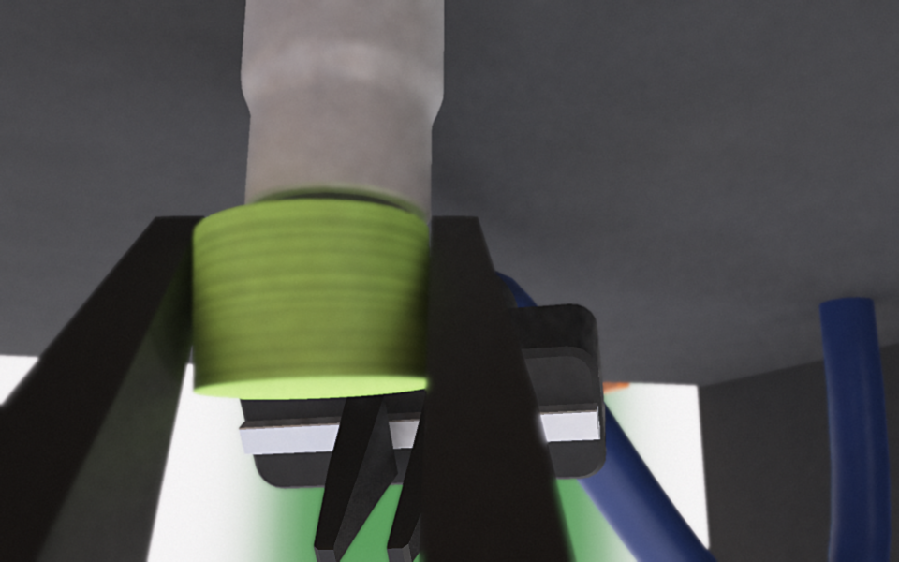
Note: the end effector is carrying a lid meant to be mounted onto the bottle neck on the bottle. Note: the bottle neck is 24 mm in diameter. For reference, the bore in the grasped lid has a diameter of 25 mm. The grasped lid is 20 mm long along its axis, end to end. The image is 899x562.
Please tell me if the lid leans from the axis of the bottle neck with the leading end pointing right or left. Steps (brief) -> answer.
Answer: Leading end at (314, 233)
10 mm back along its center line: (315, 309)
If it were straight, that would be at (310, 309)
The difference has a component of 4.8 px right
At about 8.04 px/mm, that's 4.8 / 8.04 = 0.6 mm
Its tail end leans asin(0.6 / 10) = 3° that way, so its leading end points left
Answer: Left

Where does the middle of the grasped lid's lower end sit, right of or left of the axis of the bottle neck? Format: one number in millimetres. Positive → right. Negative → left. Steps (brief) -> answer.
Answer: Leading end at (314, 233), bottle neck at (338, 219)
Gap along the axis ≈ 2.3 mm
Pushed straight on, it lands at (315, 216)
Its miss has a component of 23.8 px left
Scale that way ≈ 7.78 px/mm
Offset = 23.8 / 7.78 = 3.1 mm
Answer: -3.1

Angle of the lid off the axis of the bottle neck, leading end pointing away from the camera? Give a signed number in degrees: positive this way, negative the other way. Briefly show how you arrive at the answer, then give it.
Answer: Leading end at (314, 233)
10 mm back along its center line: (315, 309)
If it were straight, that would be at (310, 309)
The difference has a component of 0.7 px away from the camera
At about 1.73 px/mm, that's 0.7 / 1.73 = 0.4 mm
Its tail end leans asin(0.4 / 10) = 2° that way, so its leading end points toward the camera
Answer: -2
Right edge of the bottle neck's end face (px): (426, 223)
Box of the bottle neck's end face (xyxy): [248, 187, 426, 245]
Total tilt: 4°
